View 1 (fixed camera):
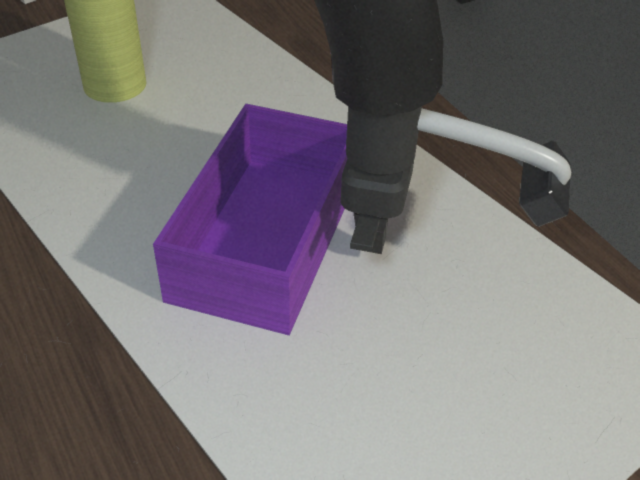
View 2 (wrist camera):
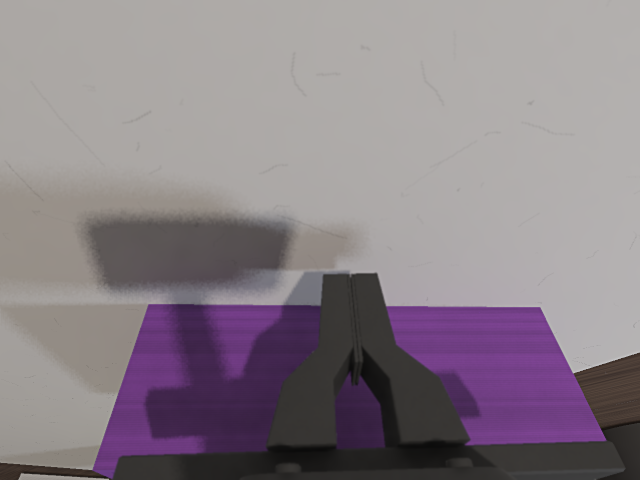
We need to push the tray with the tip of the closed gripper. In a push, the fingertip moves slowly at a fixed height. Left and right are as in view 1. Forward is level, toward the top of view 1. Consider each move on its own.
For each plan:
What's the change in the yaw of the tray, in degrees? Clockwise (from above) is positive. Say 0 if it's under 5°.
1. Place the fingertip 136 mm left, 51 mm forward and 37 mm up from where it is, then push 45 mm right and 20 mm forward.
19
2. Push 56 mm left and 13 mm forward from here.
0
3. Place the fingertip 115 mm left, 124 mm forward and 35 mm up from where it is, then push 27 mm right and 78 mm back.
14
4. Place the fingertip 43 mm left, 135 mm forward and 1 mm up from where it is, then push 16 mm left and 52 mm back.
0
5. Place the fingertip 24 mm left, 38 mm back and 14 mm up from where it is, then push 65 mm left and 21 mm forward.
24
